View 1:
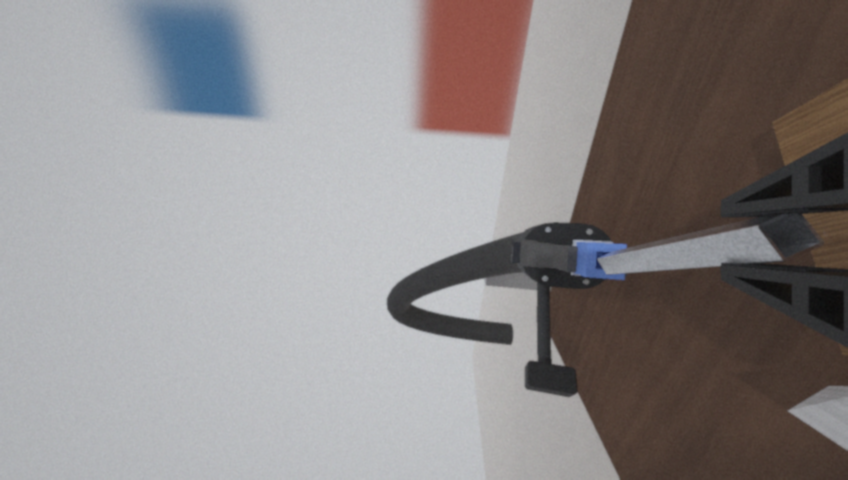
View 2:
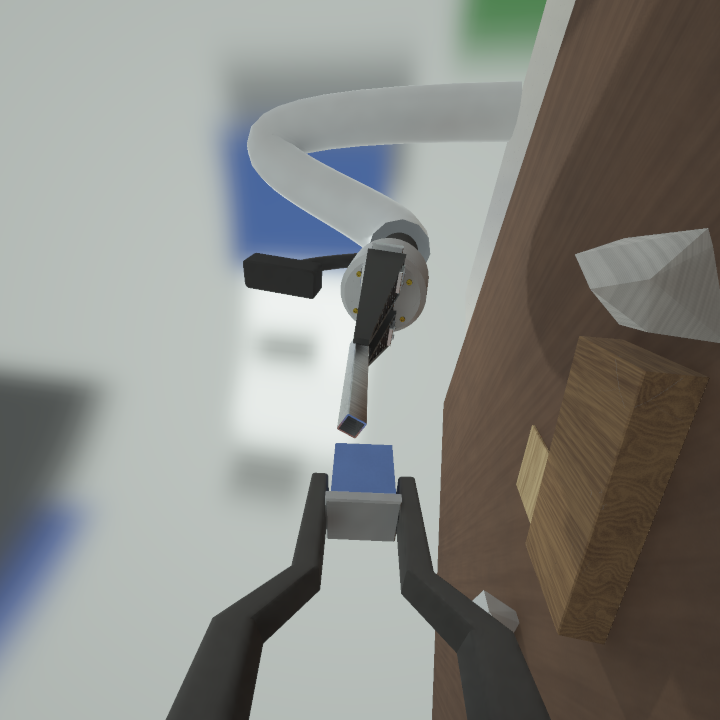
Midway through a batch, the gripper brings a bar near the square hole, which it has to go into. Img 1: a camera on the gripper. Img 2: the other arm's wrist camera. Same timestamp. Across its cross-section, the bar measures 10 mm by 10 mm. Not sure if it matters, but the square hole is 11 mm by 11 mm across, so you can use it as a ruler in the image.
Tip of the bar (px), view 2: [351, 426]
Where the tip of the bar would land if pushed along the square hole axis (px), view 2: [349, 461]
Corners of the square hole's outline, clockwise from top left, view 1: [596, 251], [616, 252], [615, 270], [595, 269]
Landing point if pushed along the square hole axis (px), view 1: [596, 260]
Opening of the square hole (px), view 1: [605, 260]
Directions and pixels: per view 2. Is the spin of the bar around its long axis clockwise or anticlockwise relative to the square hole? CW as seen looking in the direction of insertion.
Anticlockwise
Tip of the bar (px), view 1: [610, 262]
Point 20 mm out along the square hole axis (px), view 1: [621, 263]
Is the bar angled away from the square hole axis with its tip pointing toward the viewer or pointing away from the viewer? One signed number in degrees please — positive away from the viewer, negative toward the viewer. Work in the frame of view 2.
-9
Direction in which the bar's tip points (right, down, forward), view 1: [0.16, 0.15, 0.98]
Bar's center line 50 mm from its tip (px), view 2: [356, 371]
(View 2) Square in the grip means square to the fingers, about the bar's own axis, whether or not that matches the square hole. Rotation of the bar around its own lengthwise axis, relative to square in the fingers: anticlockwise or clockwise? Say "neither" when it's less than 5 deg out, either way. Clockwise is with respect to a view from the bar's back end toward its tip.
Anticlockwise
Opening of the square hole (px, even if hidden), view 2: [362, 462]
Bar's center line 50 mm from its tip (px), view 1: [673, 253]
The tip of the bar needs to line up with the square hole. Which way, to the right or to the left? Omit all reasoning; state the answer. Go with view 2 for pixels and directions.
Right
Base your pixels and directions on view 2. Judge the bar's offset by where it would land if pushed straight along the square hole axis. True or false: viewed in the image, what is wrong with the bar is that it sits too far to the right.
False
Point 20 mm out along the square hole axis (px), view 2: [363, 424]
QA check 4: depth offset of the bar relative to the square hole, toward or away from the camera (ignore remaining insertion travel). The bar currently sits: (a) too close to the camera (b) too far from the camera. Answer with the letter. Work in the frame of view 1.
a
